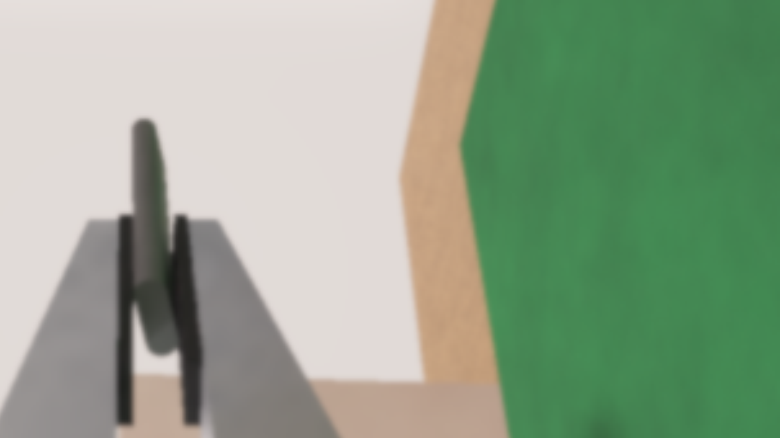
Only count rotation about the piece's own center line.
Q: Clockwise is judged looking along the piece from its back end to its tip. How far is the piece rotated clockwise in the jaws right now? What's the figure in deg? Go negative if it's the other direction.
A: -13
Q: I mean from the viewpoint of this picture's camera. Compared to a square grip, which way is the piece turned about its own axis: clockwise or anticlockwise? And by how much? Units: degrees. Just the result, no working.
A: Anticlockwise, 13 degrees
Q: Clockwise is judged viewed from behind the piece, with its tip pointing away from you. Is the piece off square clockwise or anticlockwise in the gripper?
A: Anticlockwise
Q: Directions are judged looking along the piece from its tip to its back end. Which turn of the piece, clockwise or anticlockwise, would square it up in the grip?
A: Anticlockwise
